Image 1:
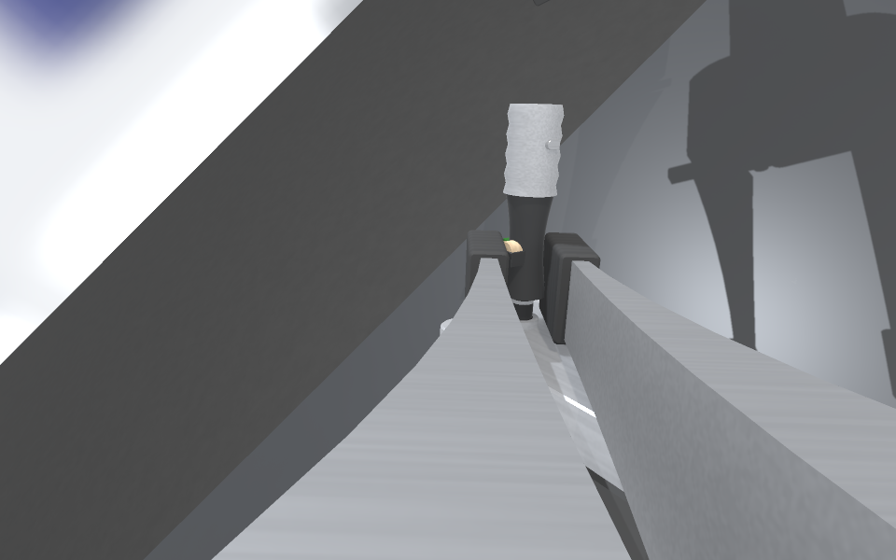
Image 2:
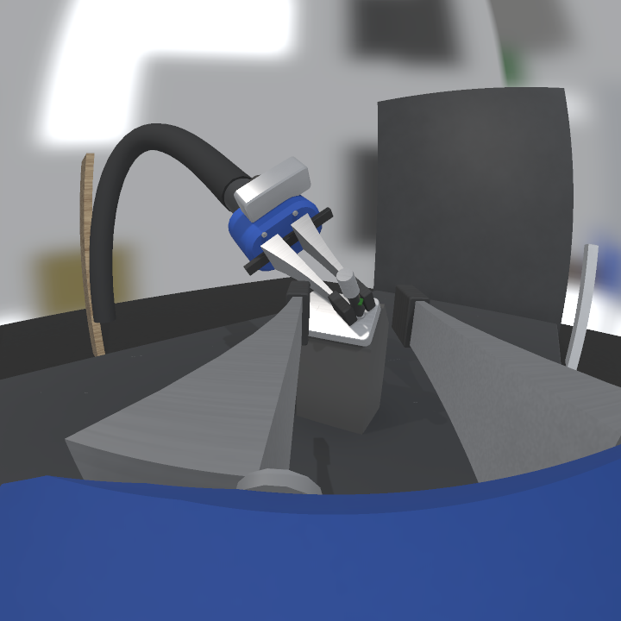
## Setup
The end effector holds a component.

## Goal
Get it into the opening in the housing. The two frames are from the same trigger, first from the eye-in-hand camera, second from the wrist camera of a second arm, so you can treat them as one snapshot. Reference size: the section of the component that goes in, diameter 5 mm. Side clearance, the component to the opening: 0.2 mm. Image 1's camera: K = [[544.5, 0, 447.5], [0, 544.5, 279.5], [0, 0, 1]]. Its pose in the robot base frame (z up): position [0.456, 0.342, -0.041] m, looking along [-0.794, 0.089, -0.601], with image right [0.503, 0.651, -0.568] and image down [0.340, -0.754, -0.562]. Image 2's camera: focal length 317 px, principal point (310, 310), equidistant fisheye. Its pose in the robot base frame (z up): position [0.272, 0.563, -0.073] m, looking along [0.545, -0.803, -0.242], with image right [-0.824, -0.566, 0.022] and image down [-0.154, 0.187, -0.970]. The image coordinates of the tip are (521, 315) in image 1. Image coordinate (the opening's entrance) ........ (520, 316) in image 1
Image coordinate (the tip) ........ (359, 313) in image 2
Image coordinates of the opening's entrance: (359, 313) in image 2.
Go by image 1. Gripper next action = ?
It's lined up and straight, so push it straight in.
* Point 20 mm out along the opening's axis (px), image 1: (526, 230)
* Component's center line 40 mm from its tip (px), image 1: (534, 135)
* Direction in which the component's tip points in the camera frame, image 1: [-0.03, 0.96, 0.29]
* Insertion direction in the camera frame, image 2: [0.32, 0.54, 0.78]
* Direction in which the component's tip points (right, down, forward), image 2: [0.32, 0.53, 0.78]
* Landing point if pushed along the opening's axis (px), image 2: (359, 313)
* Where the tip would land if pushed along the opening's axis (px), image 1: (521, 316)
